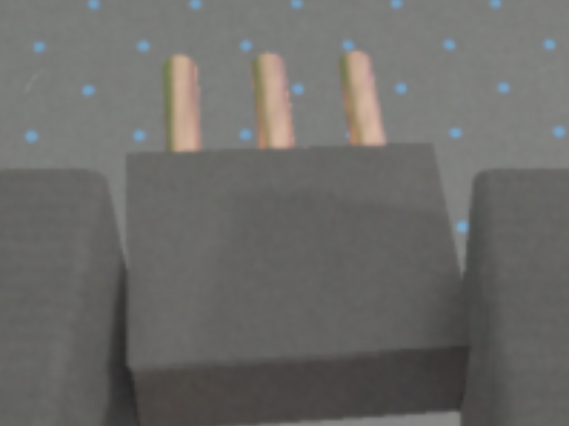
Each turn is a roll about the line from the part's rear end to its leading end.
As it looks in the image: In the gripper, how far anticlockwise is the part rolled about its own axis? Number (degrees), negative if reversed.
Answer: -4
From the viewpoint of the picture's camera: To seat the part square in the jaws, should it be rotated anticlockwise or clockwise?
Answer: Anticlockwise
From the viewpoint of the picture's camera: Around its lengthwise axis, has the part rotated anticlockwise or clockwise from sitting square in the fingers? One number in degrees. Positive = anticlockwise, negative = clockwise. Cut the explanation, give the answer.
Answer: -4
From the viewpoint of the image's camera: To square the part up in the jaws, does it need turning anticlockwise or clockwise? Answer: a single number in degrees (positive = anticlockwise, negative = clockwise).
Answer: 4
